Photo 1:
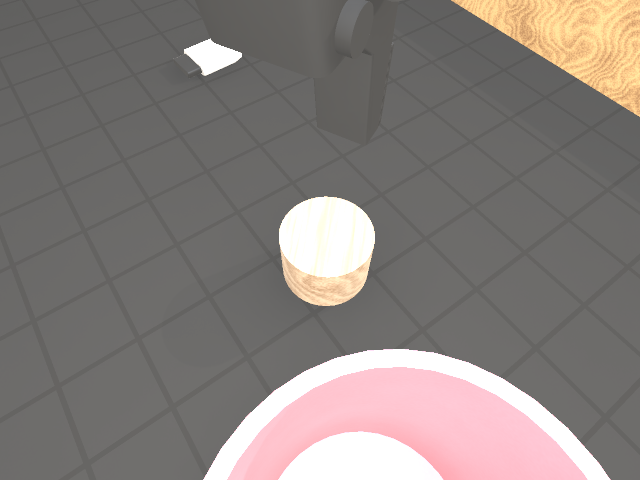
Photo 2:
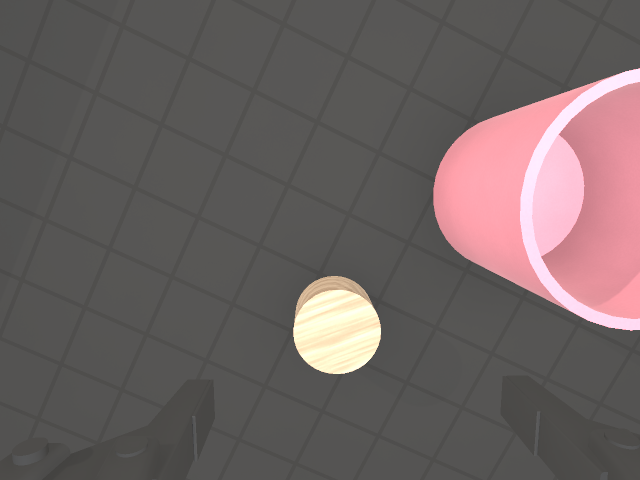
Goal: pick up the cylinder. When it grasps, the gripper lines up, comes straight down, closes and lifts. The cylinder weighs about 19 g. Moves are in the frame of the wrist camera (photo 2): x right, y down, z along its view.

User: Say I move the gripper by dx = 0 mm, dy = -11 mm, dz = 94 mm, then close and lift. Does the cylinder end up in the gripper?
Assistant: No
